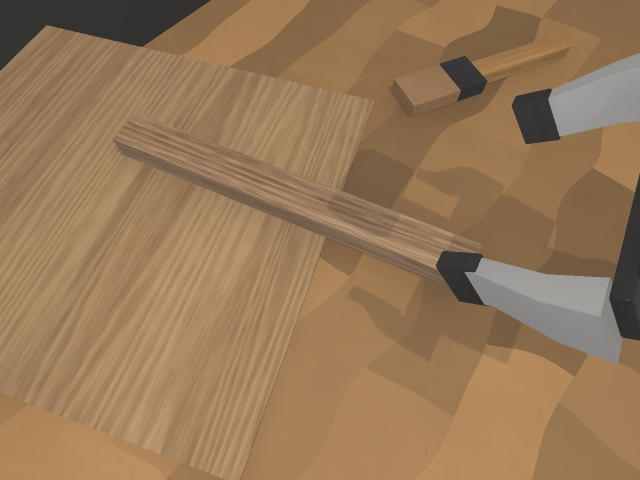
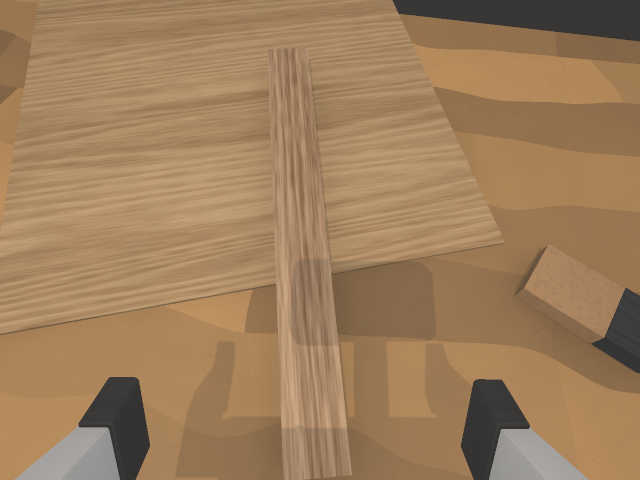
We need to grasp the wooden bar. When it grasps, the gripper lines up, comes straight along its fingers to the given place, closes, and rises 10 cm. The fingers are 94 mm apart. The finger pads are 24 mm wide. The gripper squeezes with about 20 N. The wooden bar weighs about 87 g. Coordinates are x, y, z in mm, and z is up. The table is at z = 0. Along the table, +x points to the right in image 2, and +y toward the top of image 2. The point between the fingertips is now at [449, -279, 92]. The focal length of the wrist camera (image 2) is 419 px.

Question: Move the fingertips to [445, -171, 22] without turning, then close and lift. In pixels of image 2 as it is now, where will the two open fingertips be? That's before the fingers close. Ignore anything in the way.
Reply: [217, 218] and [384, 220]

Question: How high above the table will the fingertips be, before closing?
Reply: 22 mm

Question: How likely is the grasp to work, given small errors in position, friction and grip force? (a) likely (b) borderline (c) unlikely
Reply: a

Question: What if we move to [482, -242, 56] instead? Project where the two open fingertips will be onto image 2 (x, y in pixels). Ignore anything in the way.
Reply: [274, 325] and [501, 327]
